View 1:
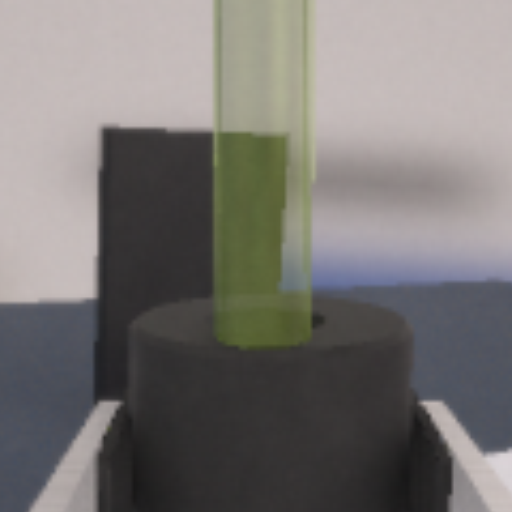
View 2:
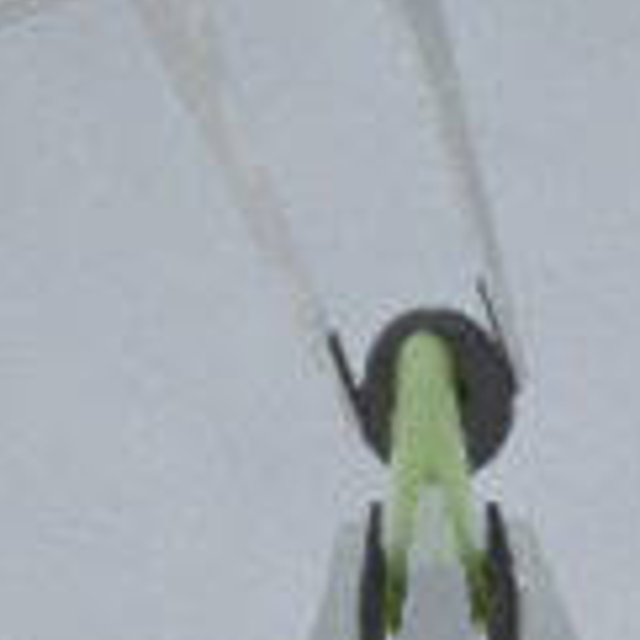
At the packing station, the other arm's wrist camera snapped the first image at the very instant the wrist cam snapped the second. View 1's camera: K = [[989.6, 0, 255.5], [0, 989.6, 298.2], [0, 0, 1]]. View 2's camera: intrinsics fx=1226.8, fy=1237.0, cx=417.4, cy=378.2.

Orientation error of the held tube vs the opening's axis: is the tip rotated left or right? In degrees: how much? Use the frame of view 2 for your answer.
0.0°
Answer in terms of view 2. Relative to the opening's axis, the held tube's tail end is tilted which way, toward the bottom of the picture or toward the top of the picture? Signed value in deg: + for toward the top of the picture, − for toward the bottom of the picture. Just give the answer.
0.7
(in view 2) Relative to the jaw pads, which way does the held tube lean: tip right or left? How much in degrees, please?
0.0°
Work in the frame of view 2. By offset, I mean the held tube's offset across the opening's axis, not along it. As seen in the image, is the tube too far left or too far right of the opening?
Too far left
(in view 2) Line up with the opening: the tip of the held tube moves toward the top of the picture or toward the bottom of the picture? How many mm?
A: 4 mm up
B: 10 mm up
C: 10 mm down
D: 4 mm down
C
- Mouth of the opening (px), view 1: (265, 319)
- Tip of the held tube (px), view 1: (263, 336)
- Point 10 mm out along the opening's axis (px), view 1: (265, 239)
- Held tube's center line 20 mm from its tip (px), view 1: (263, 159)
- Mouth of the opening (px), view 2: (438, 403)
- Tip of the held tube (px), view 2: (423, 358)
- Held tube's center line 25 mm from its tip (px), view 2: (424, 379)
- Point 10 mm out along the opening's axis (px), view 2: (439, 413)
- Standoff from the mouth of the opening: 0 mm
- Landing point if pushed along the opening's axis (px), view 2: (423, 358)
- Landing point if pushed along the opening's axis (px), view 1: (263, 338)
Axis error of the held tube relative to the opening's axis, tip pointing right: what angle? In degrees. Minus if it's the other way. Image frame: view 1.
0.2
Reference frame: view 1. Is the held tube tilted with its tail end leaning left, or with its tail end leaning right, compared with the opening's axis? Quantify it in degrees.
0.2° left
